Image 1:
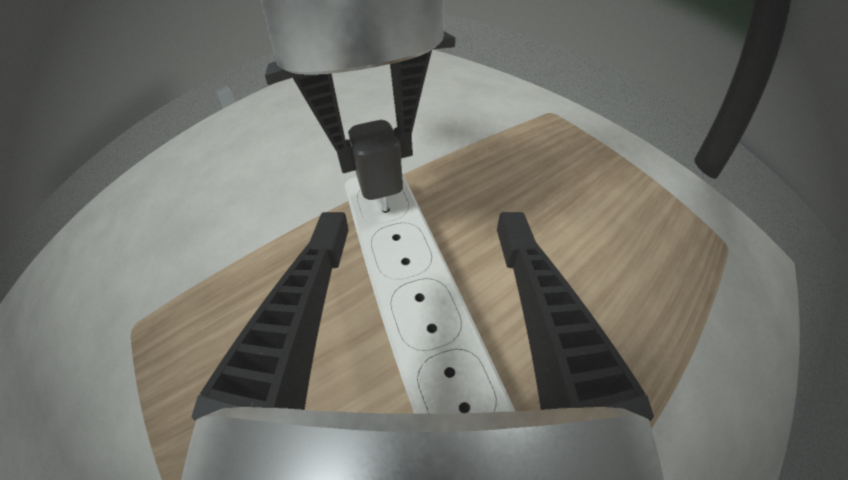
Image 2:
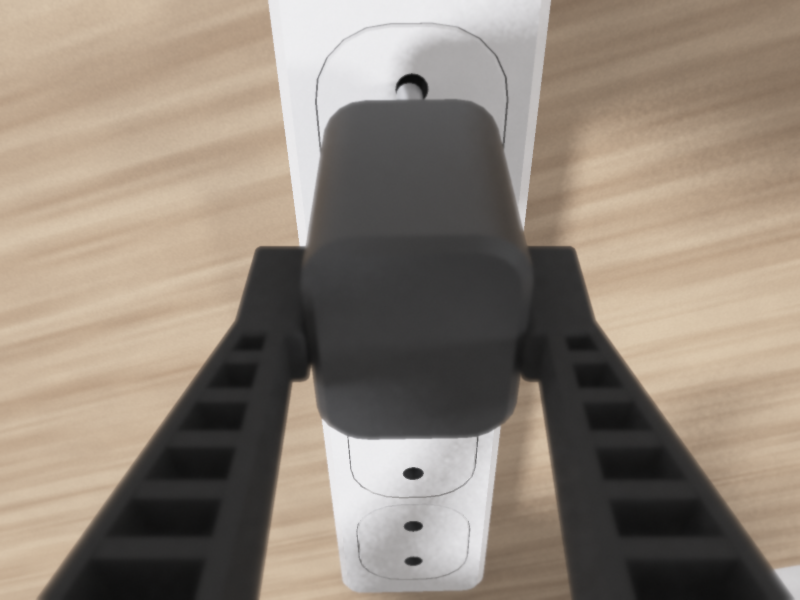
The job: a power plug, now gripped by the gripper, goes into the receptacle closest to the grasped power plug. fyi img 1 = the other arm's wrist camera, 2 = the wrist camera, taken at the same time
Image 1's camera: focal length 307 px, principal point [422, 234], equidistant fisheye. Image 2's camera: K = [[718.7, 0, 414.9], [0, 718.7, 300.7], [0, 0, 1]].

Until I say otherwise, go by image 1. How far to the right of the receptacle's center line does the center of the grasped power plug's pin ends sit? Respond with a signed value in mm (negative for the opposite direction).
-0.4
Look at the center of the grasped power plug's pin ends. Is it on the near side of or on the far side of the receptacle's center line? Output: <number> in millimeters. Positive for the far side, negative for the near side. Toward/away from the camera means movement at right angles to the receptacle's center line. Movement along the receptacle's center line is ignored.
-0.4
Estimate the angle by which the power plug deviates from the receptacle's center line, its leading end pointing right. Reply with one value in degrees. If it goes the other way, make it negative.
0
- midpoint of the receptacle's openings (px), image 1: [382, 200]
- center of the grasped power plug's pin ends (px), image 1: [381, 199]
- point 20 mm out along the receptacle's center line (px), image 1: [379, 178]
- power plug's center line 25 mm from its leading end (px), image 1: [377, 171]
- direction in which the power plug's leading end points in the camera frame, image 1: [0.01, 0.63, 0.78]
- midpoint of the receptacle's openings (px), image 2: [412, 140]
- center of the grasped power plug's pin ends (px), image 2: [409, 145]
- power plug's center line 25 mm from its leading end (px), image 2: [412, 225]
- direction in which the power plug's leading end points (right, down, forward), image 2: [-0.02, -0.65, 0.76]
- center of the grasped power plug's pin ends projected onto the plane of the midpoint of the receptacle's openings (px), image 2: [409, 142]
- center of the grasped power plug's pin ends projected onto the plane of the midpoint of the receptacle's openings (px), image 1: [381, 201]
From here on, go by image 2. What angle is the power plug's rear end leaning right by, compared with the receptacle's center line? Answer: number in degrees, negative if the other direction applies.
0
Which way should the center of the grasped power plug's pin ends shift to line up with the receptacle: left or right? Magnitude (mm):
right, 0.5 mm
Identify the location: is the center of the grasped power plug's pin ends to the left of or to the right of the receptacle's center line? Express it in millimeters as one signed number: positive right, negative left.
-0.5
